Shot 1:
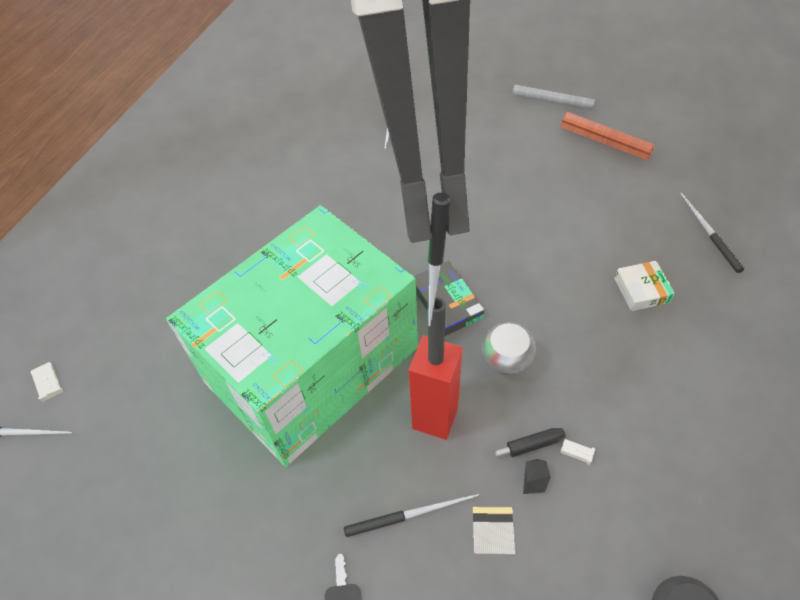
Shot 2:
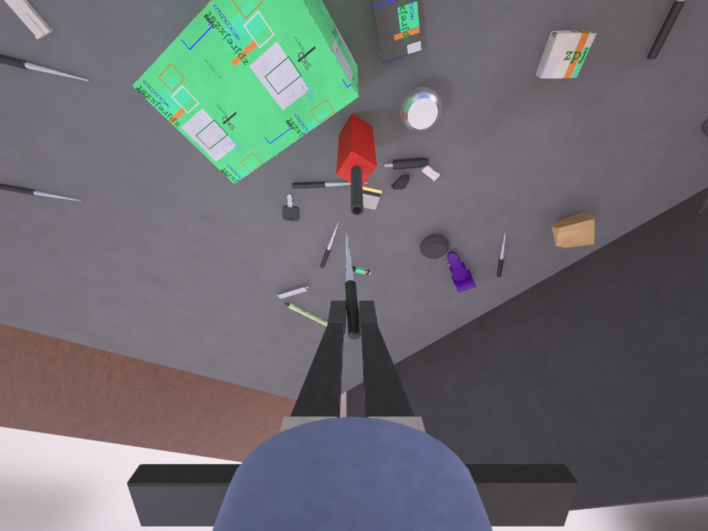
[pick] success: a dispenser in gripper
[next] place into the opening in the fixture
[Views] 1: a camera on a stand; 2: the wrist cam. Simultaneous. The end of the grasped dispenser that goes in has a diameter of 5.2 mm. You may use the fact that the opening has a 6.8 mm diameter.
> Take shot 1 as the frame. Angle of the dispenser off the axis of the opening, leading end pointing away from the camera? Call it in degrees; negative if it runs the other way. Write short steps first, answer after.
If it were straight, the dispenser would be seen about 32° from end-on
It's seen about 35° from end-on
Its back end leans 35 - 32 = 3° farther from the camera, so its leading end points closer to the camera
So: -3

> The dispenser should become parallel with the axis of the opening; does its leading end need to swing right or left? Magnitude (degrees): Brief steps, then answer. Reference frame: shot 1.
Leading end at [429, 325]
50 mm back along its center line: [435, 265]
If it were straight, that would be at [429, 268]
The difference has a component of 5.9 px right
At about 2.14 px/mm, that's 5.9 / 2.14 = 2.8 mm
Its back end leans asin(2.8 / 50) = 3° that way, so its leading end points left
So: Right, 3°

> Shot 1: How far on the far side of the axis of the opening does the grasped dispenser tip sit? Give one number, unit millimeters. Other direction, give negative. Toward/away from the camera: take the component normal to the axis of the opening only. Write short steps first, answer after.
Shot 1: leading end at [429, 325], opening at [436, 304]
Shot 2: leading end at [346, 233], opening at [357, 210]
Let g be the gap along the axis, d the offset away from shot 1's camera, and s the offset to the right in shot 1
s ≈ -3.9 mm
In shot 1 it looks -11.2 mm out along the axis: 0.56 g + 0.83 d + 0.01 s = -11.2
In shot 2 it looks 17.8 mm out along the axis: 0.58 g - 0.79 d + 0.22 s = 17.8
Solving: g = 7.2 mm, d = -18.3 mm
So: -18.3
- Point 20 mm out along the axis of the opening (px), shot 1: [436, 283]
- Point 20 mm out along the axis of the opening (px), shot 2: [357, 226]
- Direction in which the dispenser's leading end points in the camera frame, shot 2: [-0.06, -0.69, 0.72]
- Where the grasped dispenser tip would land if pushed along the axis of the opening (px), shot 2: [346, 227]
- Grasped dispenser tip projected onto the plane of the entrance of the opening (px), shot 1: [429, 332]
